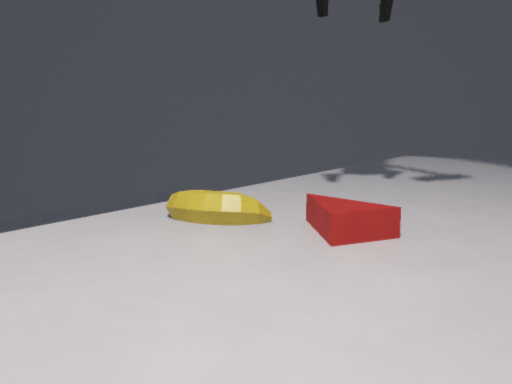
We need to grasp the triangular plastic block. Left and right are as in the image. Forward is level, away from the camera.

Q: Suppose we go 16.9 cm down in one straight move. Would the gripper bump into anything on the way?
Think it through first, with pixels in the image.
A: Path of the gripper's tip: [354, 19] to [350, 169]
Height above the table: 21.1 cm to 4.2 cm
Nothing is in the way.
Answer: No
